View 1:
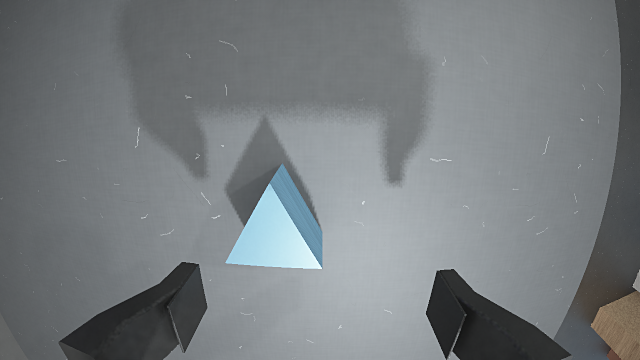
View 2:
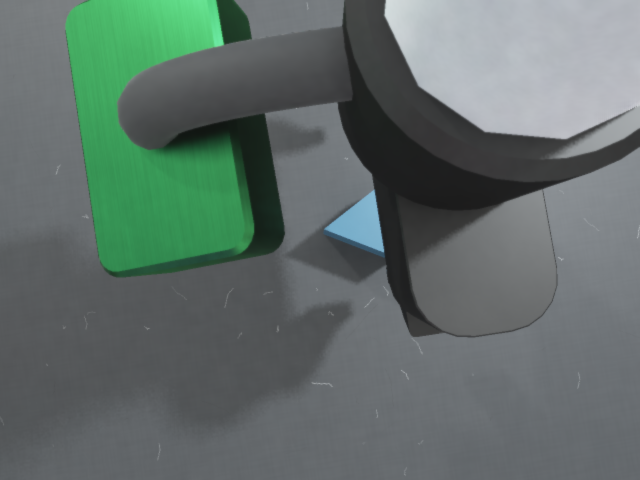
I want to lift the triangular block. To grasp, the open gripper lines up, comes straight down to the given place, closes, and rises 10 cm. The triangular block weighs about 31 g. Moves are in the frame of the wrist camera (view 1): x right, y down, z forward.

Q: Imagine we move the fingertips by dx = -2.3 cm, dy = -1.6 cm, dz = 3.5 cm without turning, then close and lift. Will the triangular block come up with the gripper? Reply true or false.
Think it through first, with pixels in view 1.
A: Open fingertips: (187, 229) and (362, 238)
Their height above the table: 2.4 cm
Way in: clear.
The fingers overlap it by 1.5 cm from their tips.
Width at the pads: 4.4 cm
Once gripped, the pads press on it head-on.
Weight: about 31 g
Center of mass: (277, 223), 0.7 cm horizontally from the middle of where it's gripped
The pads can hold that.
Answer: true

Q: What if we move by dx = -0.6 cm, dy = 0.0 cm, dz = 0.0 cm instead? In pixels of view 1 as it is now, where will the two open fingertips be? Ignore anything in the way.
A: (189, 284) and (416, 293)

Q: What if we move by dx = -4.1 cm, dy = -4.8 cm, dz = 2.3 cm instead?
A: (144, 167) and (325, 171)

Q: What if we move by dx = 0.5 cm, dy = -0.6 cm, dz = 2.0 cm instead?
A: (228, 260) and (425, 264)

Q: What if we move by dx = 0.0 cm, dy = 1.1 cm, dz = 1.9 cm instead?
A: (220, 293) and (413, 299)

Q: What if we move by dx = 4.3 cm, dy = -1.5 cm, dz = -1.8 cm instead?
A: (311, 269) and (547, 256)

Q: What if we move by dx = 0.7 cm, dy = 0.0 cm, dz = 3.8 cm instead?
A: (243, 262) and (416, 265)

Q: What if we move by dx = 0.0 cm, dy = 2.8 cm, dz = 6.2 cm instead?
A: (245, 294) and (390, 298)

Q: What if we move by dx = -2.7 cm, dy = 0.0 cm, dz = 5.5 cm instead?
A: (197, 250) and (350, 259)
